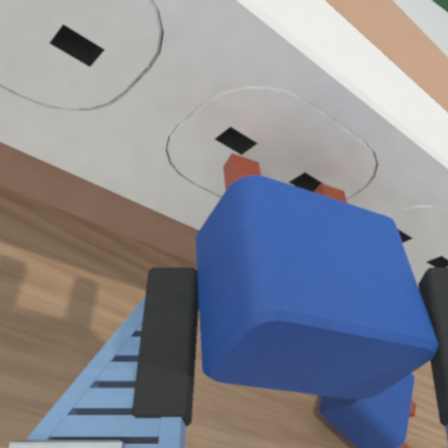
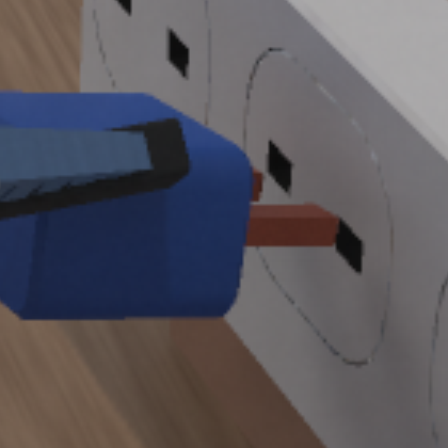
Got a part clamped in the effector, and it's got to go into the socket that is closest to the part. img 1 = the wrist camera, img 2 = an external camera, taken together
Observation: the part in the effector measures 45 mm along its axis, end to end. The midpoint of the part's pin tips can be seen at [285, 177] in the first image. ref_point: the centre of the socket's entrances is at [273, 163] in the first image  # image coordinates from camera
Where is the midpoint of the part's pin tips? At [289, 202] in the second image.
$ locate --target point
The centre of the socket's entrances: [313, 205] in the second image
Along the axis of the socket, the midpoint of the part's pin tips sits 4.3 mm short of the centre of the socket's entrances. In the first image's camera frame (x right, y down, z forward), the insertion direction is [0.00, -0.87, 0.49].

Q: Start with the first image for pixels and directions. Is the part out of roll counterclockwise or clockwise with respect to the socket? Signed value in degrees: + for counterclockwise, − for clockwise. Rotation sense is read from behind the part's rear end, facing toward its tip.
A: 13

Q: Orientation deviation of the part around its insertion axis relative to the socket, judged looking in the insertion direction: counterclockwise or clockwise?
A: counterclockwise

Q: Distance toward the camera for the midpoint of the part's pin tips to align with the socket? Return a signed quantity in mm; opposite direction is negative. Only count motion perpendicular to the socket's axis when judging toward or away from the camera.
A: -0.6

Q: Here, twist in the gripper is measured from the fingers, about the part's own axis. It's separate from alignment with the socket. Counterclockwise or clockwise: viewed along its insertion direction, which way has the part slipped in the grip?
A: It has slipped clockwise in the grip.

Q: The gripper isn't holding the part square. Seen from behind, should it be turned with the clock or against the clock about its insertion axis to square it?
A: It should be turned against the clock.

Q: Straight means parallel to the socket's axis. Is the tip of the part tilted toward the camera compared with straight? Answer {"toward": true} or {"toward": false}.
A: {"toward": false}

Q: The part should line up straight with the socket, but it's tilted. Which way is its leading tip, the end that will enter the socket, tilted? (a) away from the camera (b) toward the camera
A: a

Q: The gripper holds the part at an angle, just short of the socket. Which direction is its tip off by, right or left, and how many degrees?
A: Left, 7 degrees

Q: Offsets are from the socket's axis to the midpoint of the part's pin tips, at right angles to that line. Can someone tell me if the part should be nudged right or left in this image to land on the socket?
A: It should be nudged left.

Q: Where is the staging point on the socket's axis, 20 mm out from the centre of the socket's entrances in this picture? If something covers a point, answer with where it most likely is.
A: [274, 241]

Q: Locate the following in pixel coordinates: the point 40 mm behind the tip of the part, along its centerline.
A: [319, 341]

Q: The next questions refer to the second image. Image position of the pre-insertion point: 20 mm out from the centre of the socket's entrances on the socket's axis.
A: [177, 232]

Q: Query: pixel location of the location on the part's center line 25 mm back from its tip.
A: [120, 202]

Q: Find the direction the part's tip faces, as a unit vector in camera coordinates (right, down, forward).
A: [0.95, -0.03, 0.31]

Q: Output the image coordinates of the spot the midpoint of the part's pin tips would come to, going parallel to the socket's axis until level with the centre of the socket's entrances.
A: [319, 196]

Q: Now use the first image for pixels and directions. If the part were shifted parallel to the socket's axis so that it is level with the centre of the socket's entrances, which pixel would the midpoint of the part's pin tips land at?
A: [285, 161]
